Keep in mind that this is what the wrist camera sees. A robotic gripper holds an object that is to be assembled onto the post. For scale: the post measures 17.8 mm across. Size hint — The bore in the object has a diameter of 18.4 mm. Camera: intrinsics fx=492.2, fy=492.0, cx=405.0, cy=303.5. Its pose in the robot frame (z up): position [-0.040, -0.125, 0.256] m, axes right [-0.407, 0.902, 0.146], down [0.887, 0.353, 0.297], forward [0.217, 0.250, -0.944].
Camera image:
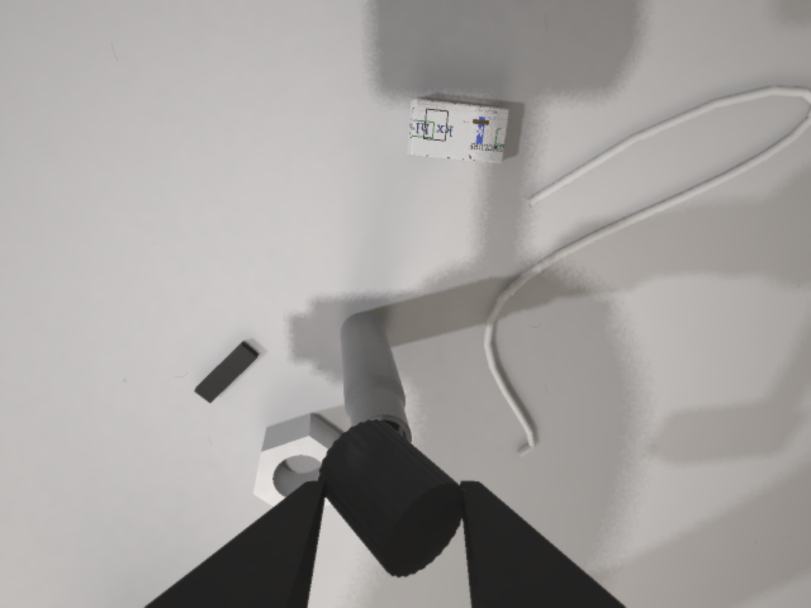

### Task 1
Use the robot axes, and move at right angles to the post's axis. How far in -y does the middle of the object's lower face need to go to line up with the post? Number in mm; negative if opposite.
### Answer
-8
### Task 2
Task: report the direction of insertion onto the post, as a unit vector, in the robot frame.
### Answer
[0.00, 0.00, -1.00]
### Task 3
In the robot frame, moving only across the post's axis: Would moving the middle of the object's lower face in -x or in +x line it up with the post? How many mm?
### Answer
0 mm
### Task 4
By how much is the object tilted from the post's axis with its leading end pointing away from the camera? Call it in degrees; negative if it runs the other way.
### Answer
-10
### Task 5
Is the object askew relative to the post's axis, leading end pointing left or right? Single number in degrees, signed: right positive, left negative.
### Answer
-29
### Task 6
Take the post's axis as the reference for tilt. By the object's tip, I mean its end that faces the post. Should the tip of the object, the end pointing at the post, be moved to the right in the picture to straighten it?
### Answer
Yes
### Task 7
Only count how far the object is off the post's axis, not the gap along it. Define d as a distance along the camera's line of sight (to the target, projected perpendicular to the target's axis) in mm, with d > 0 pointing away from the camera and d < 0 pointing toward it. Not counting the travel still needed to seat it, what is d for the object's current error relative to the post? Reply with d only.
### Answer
-4
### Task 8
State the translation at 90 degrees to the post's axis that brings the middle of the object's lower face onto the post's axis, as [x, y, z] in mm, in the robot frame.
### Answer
[0.2, 8.3, 0.0]
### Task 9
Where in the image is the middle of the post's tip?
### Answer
(382, 441)
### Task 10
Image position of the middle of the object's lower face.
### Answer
(359, 460)
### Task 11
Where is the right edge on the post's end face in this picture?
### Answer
(411, 436)
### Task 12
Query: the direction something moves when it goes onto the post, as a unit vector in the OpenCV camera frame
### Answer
[-0.15, -0.30, 0.94]
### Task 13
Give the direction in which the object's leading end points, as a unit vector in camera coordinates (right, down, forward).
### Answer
[-0.62, -0.34, 0.71]
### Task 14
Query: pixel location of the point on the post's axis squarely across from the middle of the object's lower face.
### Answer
(387, 469)
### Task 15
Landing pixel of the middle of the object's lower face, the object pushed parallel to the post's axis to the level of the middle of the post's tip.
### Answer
(356, 433)
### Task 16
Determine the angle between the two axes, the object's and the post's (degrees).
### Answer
31 degrees
